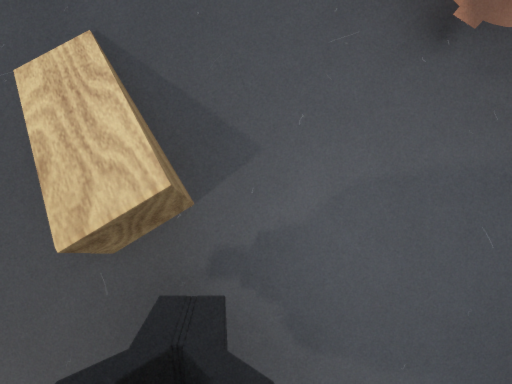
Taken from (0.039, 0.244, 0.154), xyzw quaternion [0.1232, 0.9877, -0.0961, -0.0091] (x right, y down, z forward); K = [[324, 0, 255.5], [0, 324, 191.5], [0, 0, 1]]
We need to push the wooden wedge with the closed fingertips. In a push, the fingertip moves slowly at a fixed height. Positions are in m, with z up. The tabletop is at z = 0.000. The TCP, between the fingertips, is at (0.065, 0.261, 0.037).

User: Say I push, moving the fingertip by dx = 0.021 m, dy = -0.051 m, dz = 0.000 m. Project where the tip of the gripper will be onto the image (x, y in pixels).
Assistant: (109, 194)

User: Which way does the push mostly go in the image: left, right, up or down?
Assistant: up

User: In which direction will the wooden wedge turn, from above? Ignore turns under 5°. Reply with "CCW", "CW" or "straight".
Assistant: straight
